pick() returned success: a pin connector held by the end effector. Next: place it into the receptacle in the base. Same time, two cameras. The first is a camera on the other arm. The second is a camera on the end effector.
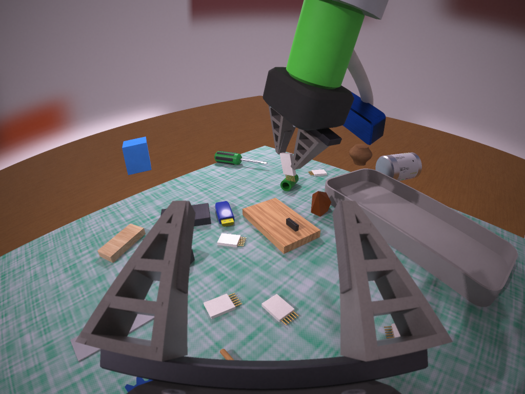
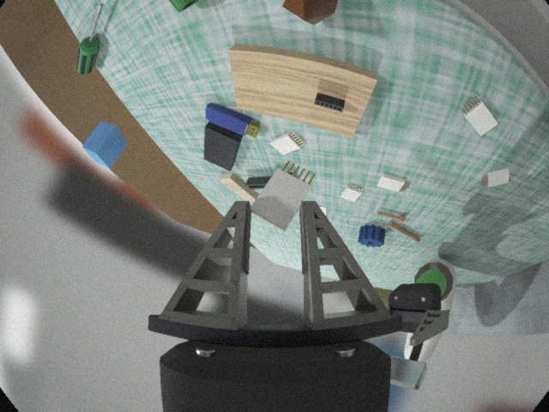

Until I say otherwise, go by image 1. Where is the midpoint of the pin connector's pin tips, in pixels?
[290, 180]
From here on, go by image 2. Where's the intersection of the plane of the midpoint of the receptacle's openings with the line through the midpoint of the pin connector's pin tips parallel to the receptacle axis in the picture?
[321, 105]
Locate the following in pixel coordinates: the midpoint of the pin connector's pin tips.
[301, 167]
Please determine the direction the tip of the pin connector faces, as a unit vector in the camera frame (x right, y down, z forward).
[0.53, -0.79, 0.32]
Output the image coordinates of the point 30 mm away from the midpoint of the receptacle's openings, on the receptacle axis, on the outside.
[319, 142]
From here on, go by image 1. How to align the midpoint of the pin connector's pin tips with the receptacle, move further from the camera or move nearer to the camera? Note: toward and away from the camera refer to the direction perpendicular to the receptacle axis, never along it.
nearer
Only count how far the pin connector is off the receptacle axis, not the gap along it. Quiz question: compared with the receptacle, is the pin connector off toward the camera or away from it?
Away from it
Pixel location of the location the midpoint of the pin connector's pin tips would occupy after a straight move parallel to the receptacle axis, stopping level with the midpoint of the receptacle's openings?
[289, 219]
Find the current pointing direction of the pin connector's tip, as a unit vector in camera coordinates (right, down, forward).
[0.19, 0.93, 0.33]
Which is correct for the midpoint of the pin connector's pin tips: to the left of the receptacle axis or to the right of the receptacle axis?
left
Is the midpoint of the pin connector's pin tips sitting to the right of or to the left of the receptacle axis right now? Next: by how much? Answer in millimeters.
4 mm left
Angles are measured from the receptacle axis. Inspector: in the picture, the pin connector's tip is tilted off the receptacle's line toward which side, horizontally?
Right
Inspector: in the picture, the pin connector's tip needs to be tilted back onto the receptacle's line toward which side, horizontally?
Left
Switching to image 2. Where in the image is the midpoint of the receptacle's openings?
[328, 105]
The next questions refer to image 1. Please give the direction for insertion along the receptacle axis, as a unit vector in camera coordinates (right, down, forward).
[0.02, 0.87, 0.49]
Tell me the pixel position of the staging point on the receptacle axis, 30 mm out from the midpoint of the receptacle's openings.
[293, 197]
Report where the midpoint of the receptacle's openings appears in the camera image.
[292, 221]
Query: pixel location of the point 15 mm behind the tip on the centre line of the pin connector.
[288, 166]
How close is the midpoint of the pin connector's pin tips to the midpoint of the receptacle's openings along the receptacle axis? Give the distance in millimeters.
46 mm
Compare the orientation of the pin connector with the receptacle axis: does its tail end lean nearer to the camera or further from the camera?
further
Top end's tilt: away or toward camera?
away
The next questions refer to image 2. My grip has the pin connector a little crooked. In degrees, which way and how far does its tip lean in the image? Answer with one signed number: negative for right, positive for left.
-13.5°
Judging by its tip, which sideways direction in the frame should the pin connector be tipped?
Left
